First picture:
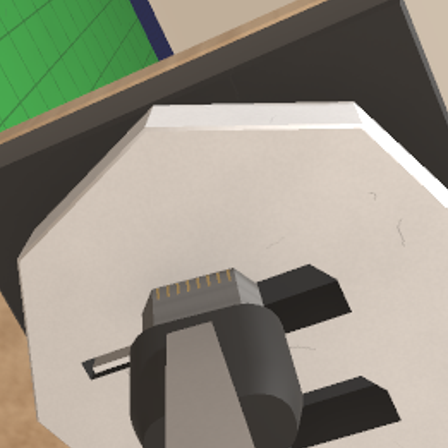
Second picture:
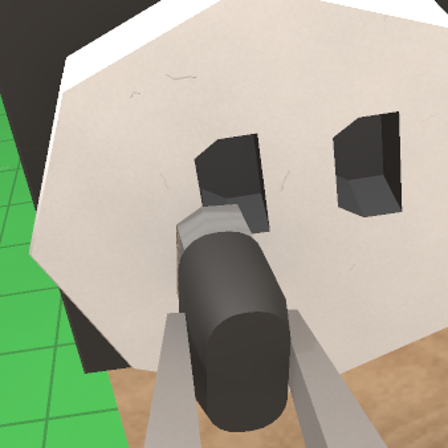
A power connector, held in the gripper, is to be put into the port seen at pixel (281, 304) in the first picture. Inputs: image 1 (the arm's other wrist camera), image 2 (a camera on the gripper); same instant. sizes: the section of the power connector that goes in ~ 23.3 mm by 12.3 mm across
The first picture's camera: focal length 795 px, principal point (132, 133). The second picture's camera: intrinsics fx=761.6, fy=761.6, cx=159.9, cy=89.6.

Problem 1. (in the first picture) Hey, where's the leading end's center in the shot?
(200, 303)
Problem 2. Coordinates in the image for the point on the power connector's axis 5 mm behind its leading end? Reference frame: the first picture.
(202, 318)
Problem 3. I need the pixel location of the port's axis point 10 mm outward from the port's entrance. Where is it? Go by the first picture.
(283, 333)
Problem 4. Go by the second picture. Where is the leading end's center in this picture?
(206, 256)
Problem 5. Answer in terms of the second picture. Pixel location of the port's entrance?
(232, 188)
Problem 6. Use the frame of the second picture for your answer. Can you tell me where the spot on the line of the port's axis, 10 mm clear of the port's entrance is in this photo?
(237, 219)
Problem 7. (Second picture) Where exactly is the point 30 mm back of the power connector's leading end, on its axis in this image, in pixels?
(241, 354)
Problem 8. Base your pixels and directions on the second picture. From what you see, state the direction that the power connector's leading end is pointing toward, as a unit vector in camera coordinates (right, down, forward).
[-0.14, -0.34, 0.93]
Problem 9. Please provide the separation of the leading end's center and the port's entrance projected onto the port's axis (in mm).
2.2 mm
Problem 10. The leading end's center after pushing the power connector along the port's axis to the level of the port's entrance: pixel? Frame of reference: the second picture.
(205, 249)
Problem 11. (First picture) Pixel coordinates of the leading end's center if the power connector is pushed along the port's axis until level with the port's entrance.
(201, 297)
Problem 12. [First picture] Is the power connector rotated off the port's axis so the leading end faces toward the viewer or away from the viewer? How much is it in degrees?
toward, 5 degrees
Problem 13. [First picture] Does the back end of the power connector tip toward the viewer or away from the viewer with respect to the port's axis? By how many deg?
away, 5 degrees
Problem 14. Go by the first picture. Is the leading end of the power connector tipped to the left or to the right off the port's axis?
left
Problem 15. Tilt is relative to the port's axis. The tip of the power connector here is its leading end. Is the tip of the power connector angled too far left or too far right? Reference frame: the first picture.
Too far left
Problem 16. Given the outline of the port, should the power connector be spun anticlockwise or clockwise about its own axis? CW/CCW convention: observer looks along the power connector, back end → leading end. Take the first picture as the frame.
anticlockwise
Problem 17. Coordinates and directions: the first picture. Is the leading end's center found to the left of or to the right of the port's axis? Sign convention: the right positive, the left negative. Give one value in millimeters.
-15.7
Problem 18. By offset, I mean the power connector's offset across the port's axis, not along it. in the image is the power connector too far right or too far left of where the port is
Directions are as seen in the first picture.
too far left
